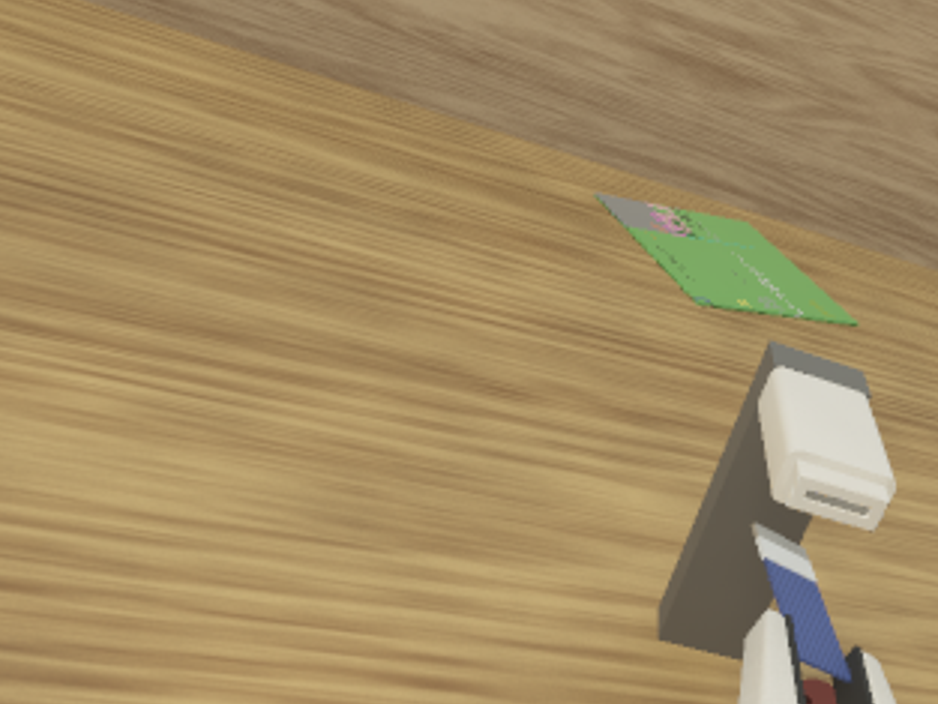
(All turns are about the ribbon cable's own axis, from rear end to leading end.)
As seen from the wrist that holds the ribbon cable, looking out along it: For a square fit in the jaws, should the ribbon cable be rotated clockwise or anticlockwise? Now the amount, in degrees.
anticlockwise, 4.9 degrees
